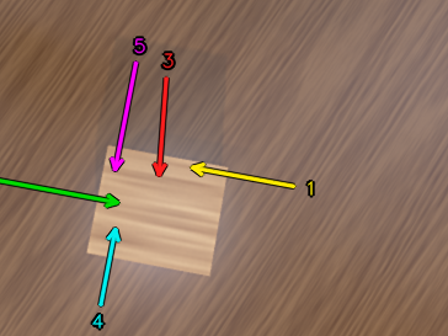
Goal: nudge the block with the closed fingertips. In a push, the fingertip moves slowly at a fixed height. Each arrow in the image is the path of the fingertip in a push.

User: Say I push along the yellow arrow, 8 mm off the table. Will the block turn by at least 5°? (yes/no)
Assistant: yes
